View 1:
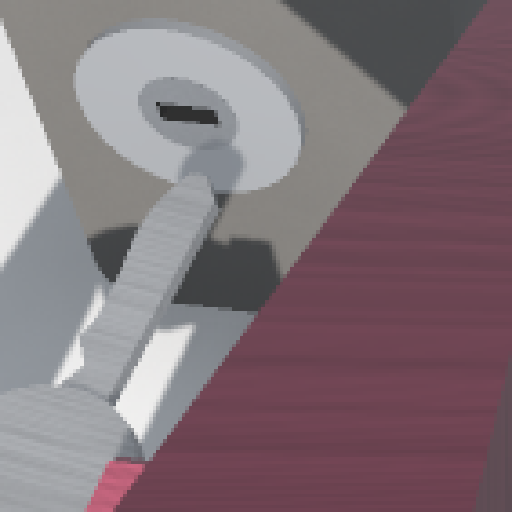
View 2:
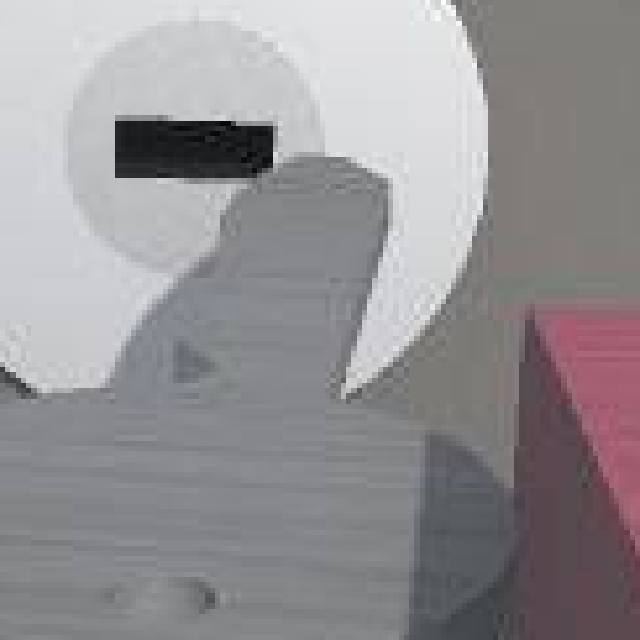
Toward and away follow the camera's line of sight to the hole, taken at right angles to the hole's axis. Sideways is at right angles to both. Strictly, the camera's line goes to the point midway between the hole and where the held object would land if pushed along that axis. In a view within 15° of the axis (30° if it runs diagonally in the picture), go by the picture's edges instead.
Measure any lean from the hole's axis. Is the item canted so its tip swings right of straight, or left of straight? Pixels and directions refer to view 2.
Right

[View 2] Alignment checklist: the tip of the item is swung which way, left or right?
right

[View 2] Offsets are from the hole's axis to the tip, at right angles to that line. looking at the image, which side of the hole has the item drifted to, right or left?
right

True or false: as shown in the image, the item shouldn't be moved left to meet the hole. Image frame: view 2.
False

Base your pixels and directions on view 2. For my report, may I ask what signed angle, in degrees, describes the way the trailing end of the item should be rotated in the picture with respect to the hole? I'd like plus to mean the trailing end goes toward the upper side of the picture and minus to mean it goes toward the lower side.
+10°
